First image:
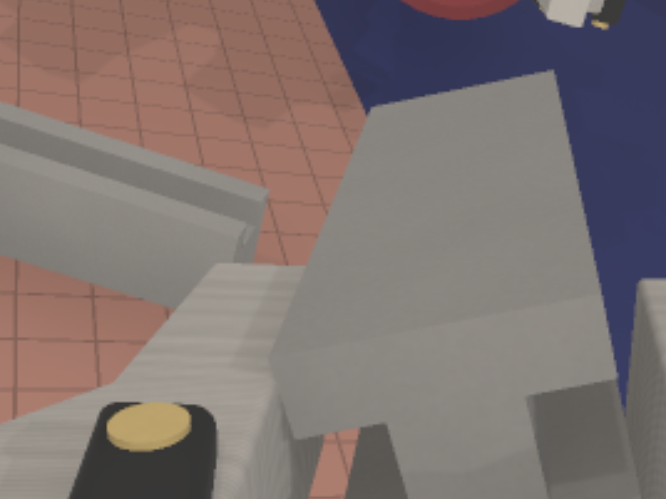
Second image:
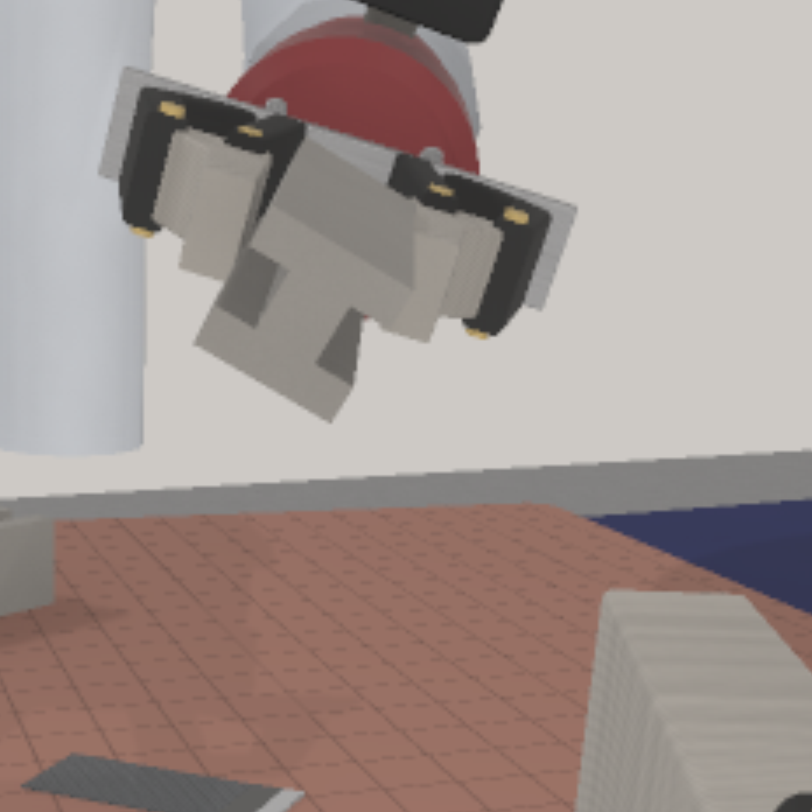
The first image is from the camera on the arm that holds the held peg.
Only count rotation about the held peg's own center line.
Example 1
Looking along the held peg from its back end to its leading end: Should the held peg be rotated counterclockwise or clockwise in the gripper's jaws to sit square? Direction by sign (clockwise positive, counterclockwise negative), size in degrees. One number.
14

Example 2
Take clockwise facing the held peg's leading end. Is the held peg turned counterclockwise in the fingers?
No

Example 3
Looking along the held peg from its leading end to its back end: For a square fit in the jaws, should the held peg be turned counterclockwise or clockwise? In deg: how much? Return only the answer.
Counterclockwise, 14°

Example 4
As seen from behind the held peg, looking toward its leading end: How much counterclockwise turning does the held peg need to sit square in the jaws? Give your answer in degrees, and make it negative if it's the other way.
-14
